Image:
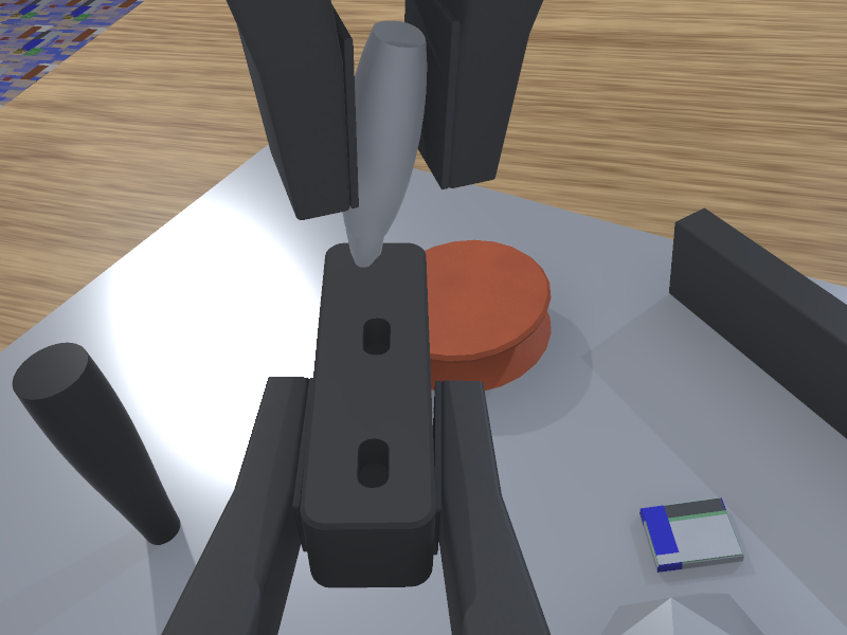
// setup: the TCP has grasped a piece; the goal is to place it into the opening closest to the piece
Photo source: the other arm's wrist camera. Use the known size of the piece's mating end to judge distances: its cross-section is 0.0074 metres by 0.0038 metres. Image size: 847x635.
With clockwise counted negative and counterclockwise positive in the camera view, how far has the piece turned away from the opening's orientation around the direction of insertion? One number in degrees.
+19.0°
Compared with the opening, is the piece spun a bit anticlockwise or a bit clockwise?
anticlockwise
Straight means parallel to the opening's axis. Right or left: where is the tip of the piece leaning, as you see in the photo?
left
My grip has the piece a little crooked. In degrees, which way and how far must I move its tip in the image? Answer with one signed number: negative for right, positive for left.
-9.6°
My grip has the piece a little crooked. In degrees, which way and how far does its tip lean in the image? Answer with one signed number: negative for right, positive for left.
9.6°
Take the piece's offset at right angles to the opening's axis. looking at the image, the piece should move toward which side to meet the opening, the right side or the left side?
the right side
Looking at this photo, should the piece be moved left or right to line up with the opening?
It should be moved right.
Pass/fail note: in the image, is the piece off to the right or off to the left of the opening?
Off to the left
